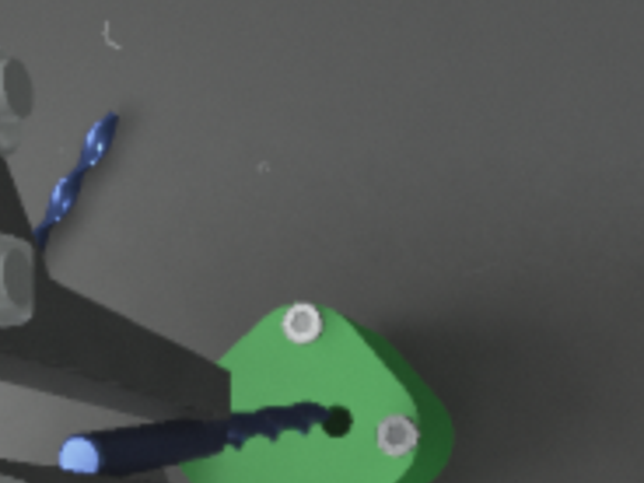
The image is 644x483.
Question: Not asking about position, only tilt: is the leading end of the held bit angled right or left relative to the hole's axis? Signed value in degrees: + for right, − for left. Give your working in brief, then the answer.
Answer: Leading end at [315, 416]
50 mm back along its center line: [176, 441]
If it were straight, that would be at [210, 399]
The difference has a component of 34.8 px left
At about 8.22 px/mm, that's 34.8 / 8.22 = 4.2 mm
Its tail end leans asin(4.2 / 50) = 5° that way, so its leading end points right
=> +5
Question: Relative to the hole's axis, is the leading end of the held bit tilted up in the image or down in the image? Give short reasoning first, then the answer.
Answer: Leading end at [315, 416]
50 mm back along its center line: [176, 441]
If it were straight, that would be at [210, 399]
The difference has a component of 41.8 px down in the image
At about 8.77 px/mm, that's 41.8 / 8.77 = 4.8 mm
Its tail end leans asin(4.8 / 50) = 6° that way, so its leading end points up in the image
=> up
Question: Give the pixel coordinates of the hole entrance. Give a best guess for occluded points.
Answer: [336, 421]
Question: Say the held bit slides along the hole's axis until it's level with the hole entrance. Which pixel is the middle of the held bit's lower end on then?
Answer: [341, 421]
